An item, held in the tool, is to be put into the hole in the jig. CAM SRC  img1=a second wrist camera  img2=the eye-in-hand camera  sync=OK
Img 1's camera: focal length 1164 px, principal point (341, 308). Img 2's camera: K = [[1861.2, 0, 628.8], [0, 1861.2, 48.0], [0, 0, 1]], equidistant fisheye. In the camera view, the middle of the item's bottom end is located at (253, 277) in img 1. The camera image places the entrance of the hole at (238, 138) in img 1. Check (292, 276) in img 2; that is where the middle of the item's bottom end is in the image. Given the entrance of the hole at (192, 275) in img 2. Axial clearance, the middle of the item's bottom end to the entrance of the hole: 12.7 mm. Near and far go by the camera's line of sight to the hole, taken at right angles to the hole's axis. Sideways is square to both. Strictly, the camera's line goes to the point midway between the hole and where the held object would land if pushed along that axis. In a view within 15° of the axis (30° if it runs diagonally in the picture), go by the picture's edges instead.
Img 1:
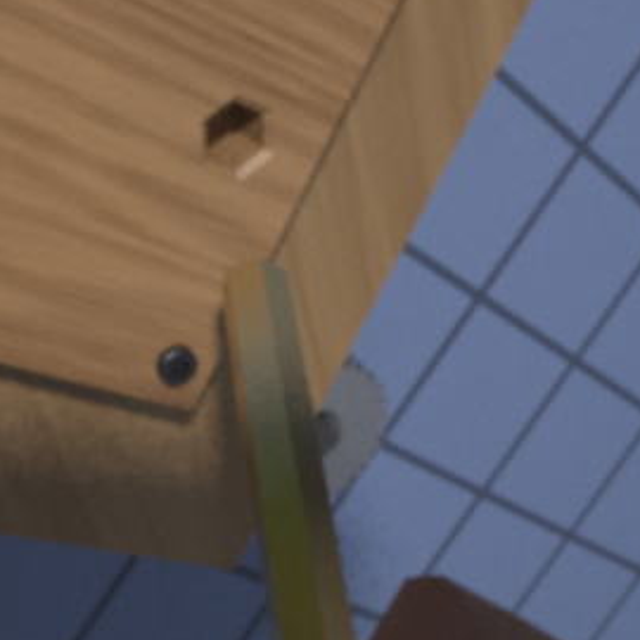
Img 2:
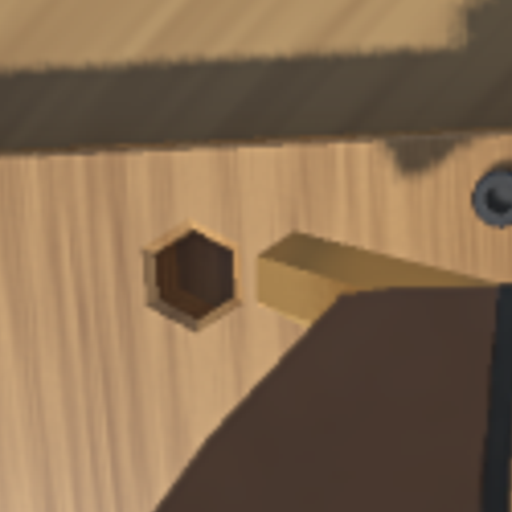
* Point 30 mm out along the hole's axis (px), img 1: (384, 240)
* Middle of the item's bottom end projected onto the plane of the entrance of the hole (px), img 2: (319, 257)
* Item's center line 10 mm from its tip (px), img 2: (341, 292)

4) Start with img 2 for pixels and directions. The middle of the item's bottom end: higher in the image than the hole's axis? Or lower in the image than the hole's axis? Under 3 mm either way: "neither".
neither

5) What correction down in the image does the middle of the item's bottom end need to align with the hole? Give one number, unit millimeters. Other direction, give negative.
+1.7
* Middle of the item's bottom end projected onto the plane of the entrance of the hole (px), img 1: (203, 232)
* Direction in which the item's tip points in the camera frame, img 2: [-0.52, 0.00, 0.86]
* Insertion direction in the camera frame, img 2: [0.00, 0.00, 1.00]
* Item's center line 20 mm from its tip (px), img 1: (281, 446)
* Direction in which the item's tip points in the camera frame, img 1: [-0.17, -0.79, 0.58]

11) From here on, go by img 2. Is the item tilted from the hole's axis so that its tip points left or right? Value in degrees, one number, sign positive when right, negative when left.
-30.9
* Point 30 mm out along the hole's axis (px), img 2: (93, 328)

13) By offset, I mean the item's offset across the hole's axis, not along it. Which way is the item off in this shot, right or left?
It's off to the right.

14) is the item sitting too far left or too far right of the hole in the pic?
too far right
